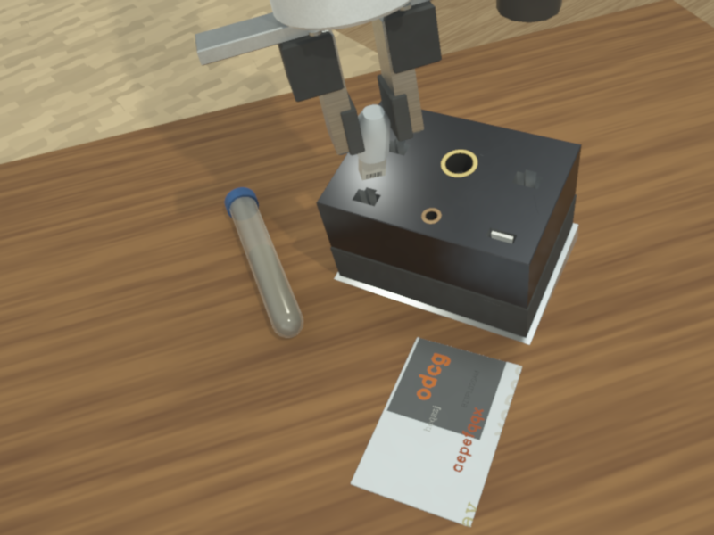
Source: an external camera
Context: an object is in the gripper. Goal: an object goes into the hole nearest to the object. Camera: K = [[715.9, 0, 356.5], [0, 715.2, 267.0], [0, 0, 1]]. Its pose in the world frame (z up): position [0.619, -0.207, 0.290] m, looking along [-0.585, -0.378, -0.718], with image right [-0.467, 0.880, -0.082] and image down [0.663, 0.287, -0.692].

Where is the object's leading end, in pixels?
(371, 173)
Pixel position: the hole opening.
(366, 197)
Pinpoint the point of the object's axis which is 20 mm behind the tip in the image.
(372, 145)
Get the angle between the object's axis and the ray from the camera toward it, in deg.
38
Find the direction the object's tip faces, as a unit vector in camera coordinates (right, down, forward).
[0.00, 0.51, 0.86]
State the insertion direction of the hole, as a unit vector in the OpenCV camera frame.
[0.17, 0.55, 0.81]
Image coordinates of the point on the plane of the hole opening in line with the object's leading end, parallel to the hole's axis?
(374, 182)
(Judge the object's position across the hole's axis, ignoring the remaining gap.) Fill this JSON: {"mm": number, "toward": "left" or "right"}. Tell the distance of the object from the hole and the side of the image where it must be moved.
{"mm": 5, "toward": "left"}
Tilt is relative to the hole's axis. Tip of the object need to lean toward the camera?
Yes
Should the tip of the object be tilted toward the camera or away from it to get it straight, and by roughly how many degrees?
Toward the camera, 5°
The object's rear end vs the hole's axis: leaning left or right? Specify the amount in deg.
9° right
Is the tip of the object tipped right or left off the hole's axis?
left
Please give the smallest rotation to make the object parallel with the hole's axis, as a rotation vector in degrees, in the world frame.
[10, 1, -2]
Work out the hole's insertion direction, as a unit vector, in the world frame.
[-0.19, 0.00, -0.98]
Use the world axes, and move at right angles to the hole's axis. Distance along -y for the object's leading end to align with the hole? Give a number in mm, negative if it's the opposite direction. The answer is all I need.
0
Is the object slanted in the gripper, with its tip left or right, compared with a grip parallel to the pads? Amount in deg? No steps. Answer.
6° left
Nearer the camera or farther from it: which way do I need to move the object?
Nearer the camera.
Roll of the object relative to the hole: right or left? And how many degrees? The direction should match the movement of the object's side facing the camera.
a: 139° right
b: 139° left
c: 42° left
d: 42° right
d
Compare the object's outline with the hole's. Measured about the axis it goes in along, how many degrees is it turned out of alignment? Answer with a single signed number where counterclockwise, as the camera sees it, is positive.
+42 degrees
